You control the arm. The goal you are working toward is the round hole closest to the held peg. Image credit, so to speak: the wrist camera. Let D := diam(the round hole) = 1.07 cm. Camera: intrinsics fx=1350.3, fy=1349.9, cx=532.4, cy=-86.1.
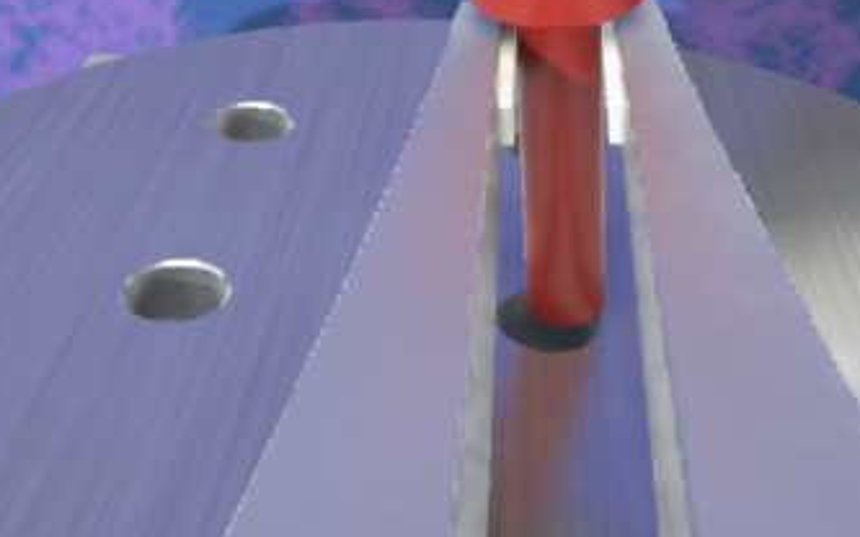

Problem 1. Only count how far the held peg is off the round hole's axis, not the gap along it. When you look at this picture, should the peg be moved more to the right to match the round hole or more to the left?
left
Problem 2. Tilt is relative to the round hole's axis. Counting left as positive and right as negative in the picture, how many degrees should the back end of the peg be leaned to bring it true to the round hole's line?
-7°
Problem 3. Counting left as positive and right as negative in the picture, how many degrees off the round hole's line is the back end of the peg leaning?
7°
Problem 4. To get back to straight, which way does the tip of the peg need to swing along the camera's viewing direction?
Toward the camera
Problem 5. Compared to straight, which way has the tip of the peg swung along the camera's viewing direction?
Away from the camera
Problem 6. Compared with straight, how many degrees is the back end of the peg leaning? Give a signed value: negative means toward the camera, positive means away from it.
-4°
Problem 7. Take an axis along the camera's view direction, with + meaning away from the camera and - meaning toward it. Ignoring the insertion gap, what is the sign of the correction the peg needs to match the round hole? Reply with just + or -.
-
